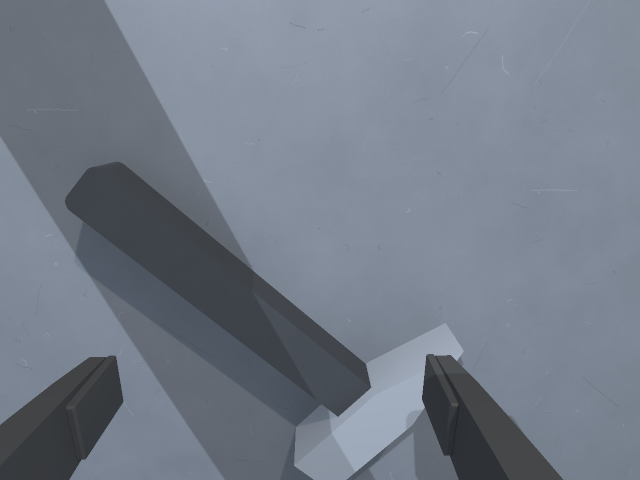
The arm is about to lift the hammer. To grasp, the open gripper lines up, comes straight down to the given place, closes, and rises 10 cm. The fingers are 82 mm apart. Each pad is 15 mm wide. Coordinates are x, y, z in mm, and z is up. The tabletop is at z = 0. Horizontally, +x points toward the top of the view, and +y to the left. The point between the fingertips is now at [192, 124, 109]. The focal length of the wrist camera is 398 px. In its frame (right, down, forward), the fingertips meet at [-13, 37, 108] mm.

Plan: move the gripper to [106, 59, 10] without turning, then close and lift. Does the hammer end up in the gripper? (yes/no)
no

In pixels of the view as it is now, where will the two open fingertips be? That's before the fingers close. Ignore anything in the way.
[335, 395] and [476, 394]
